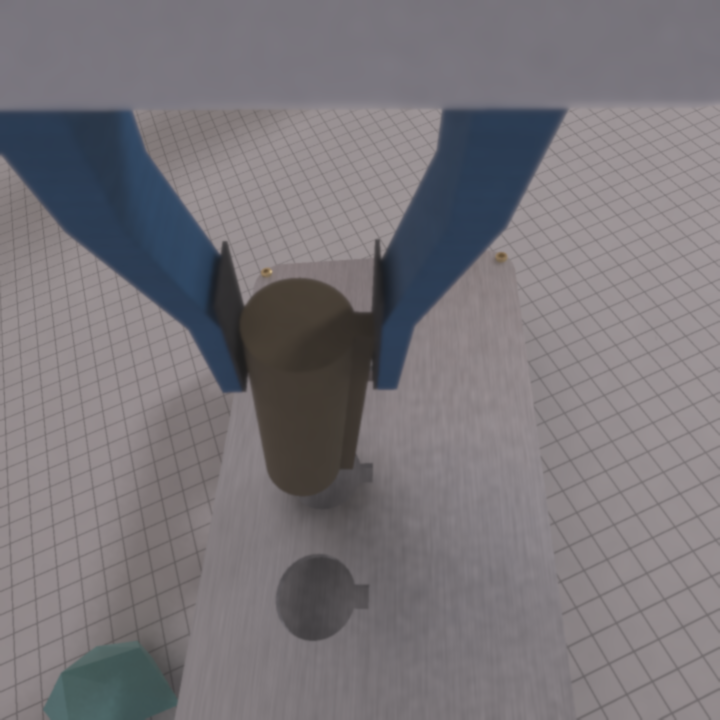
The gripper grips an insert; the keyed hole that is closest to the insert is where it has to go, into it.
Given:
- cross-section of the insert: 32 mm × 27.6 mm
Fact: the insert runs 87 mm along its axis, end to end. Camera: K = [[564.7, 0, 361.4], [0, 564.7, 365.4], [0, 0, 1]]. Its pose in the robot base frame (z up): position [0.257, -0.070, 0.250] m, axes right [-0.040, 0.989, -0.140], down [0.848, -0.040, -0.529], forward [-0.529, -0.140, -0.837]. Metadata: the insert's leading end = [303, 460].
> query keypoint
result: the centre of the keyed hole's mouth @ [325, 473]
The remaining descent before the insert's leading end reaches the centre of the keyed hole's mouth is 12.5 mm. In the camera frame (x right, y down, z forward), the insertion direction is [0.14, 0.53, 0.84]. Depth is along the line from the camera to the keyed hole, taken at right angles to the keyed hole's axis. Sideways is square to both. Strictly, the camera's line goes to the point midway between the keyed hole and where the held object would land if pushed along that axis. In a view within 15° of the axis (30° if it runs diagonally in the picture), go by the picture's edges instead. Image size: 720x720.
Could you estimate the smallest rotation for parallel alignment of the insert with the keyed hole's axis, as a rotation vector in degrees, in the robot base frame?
[12, 0, 0]
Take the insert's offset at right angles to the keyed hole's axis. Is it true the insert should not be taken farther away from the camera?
Yes
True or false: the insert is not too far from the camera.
False
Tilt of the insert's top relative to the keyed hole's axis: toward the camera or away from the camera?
toward
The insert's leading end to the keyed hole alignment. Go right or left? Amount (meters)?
0.0046 m right
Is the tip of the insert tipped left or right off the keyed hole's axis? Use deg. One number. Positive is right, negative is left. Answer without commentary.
-10
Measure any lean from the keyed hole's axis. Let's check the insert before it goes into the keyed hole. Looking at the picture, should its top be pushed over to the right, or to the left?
Left
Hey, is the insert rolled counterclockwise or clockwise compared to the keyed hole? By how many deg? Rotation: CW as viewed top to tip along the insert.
4 degrees counterclockwise
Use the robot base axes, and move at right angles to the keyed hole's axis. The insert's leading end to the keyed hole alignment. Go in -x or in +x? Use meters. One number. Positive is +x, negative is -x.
+0.0004
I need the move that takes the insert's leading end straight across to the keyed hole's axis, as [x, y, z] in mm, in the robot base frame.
[0.4, 5.7, 0.0]
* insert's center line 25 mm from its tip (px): [302, 431]
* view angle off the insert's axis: 22 degrees
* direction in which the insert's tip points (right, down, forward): [-0.07, 0.52, 0.85]
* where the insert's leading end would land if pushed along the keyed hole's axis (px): [310, 472]
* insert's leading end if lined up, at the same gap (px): [318, 460]
